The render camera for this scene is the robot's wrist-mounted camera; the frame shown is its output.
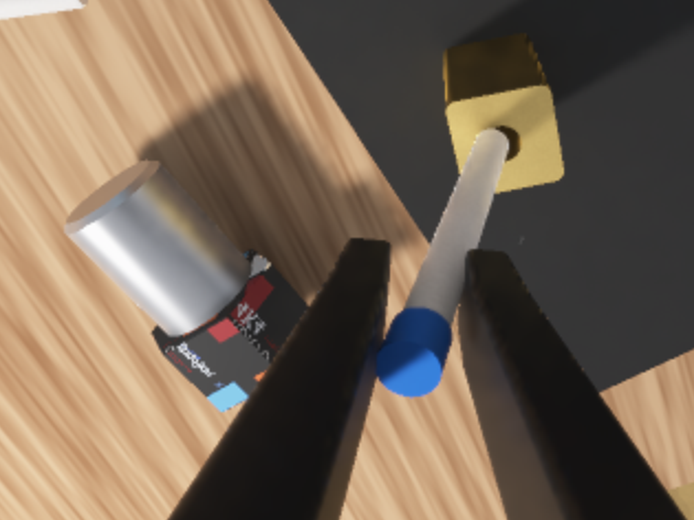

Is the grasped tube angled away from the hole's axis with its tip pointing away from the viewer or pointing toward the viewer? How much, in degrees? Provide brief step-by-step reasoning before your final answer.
Tip at (492, 143)
50 mm back along its center line: (456, 239)
If it were straight, that would be at (510, 246)
The difference has a component of 14.1 px toward the viewer
At about 4.65 px/mm, that's 14.1 / 4.65 = 3.0 mm
Its back end leans asin(3.0 / 50) = 3° that way, so its tip points away from the viewer
Final answer: away, 3°
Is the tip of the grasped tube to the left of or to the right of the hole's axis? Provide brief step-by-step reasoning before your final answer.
Tip at (492, 143), hole at (502, 144)
Gap along the axis ≈ 0.9 mm
Pushed straight in, it lands at (492, 142)
Its miss has a component of 9.5 px to the left
Scale that way ≈ 4.15 px/mm
Offset = 9.5 / 4.15 = 2.3 mm
Final answer: left
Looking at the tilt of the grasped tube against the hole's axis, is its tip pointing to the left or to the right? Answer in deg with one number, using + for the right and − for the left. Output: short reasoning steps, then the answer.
Tip at (492, 143)
50 mm back along its center line: (456, 239)
If it were straight, that would be at (510, 246)
The difference has a component of 51.9 px to the left
At about 5.35 px/mm, that's 51.9 / 5.35 = 9.7 mm
Its back end leans asin(9.7 / 50) = 11° that way, so its tip points to the right
Final answer: 11
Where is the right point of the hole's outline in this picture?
(521, 140)
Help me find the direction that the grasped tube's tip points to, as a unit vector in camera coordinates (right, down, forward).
[0.09, -0.43, 0.90]
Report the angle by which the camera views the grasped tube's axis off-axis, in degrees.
22°
